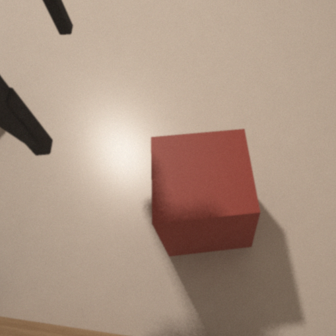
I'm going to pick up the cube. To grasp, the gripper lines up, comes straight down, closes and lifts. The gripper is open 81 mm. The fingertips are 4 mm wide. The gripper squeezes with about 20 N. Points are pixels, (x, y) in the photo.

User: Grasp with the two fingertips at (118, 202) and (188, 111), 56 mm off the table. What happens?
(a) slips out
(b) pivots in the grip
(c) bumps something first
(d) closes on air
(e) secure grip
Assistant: a
